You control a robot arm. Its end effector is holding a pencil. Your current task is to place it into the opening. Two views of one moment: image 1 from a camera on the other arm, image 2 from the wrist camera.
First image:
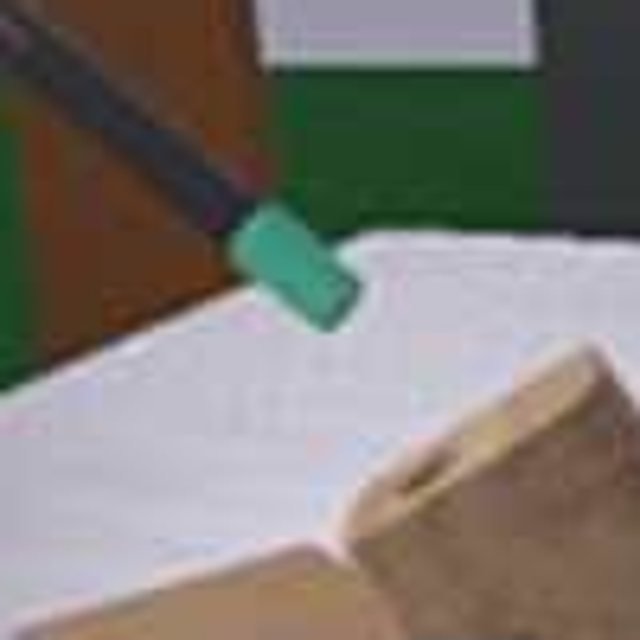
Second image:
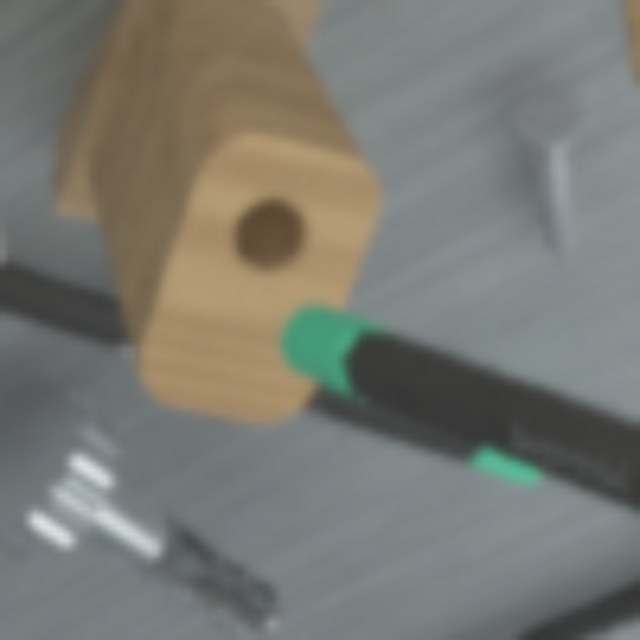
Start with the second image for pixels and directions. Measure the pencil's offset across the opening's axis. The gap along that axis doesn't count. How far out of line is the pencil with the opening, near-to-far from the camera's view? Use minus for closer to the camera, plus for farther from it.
+3.6 mm

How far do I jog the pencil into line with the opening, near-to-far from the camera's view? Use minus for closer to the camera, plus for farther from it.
-3.6 mm

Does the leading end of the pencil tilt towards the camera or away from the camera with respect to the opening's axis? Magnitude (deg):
Away, 6.1°

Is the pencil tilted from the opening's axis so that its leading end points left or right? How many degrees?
Left, 20.2°

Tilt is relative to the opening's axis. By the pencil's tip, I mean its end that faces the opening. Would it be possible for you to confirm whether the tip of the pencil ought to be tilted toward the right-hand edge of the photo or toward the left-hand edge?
It ought to be tilted toward the right-hand edge.
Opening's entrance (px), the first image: (425, 472)
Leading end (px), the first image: (349, 312)
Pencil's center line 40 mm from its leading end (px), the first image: (76, 87)
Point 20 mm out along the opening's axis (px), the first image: (319, 327)
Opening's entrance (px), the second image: (268, 235)
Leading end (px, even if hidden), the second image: (307, 337)
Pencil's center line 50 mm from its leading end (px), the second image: (566, 438)
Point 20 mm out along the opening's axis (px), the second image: (301, 310)
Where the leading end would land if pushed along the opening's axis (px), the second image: (275, 264)
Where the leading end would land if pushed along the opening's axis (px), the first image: (449, 452)
